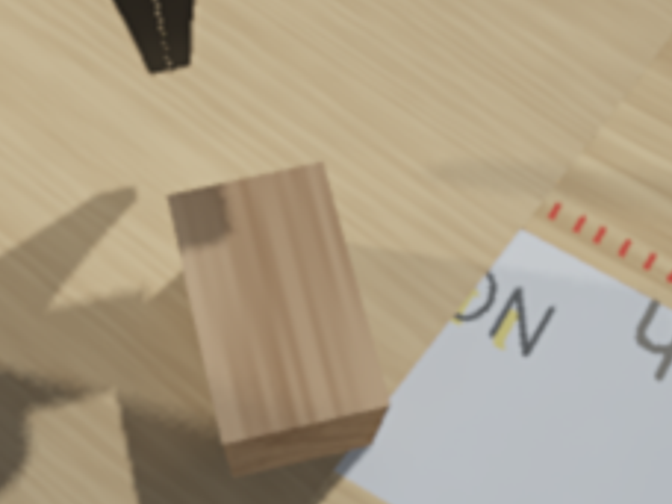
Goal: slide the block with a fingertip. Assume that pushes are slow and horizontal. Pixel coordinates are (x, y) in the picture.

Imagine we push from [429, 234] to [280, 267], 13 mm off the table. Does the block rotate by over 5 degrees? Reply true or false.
true
